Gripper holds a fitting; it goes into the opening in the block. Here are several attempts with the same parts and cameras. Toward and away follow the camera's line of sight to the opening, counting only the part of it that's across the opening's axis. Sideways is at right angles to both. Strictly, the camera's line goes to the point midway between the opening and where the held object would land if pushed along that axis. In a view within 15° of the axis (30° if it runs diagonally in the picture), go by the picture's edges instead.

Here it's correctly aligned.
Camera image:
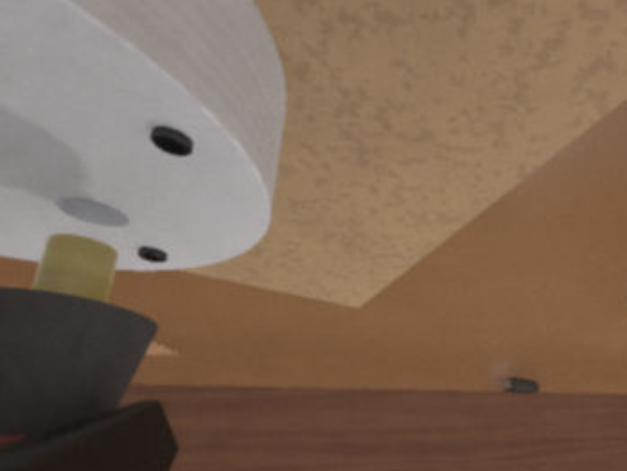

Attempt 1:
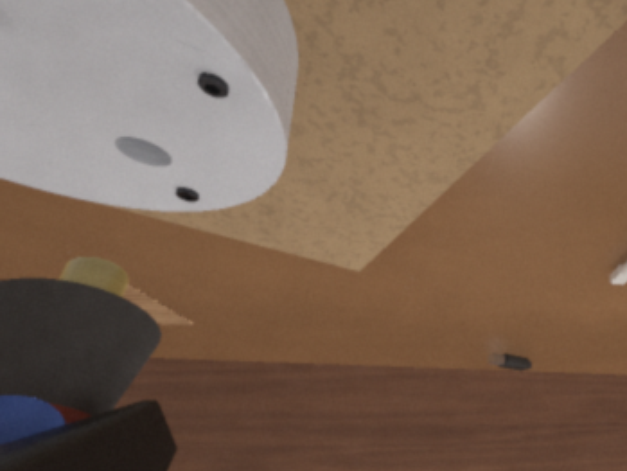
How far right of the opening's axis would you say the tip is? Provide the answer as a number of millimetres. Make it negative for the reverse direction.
-2
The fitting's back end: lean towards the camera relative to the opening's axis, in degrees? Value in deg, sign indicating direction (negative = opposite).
20
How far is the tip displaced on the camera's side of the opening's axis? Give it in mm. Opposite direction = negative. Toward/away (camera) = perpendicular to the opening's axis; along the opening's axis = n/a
3
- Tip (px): [99, 272]
